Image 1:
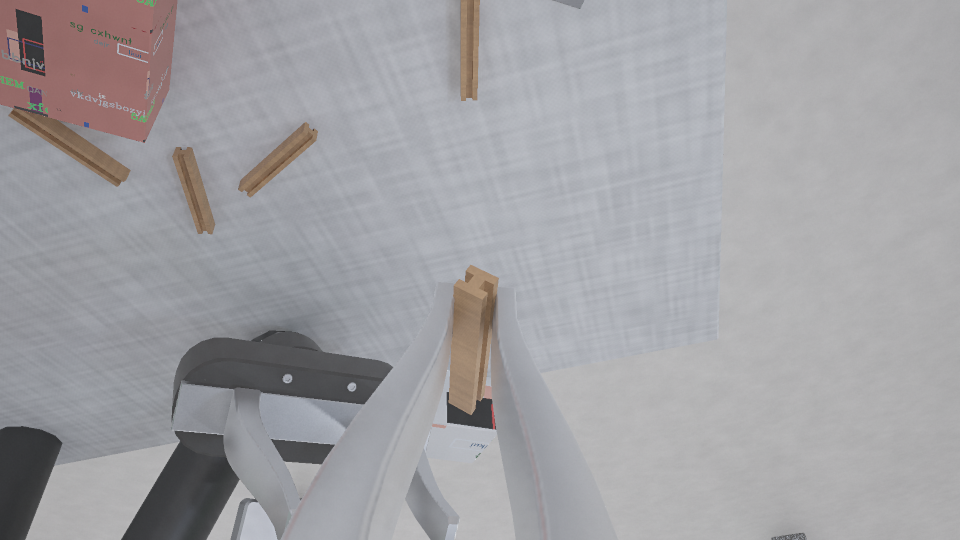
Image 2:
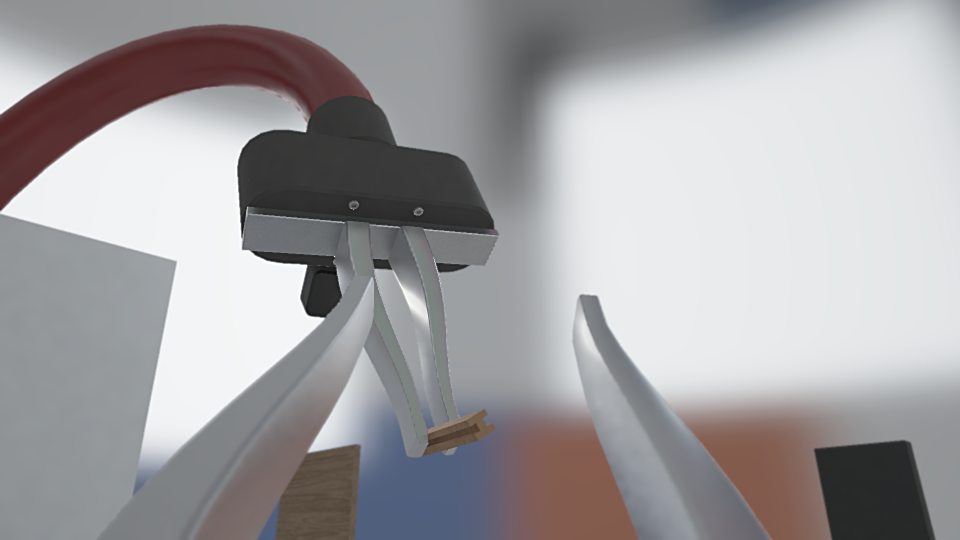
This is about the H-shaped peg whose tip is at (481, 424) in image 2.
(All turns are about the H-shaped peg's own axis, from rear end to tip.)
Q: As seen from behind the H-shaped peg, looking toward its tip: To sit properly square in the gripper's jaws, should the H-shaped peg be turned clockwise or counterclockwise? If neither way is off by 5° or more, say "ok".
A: Counterclockwise
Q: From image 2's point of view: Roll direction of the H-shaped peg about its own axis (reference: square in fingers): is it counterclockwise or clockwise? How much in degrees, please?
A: 27° counterclockwise
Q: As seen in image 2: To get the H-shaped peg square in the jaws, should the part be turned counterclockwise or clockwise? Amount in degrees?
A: 27° clockwise
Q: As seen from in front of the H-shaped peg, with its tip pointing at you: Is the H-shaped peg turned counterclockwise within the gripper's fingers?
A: Yes
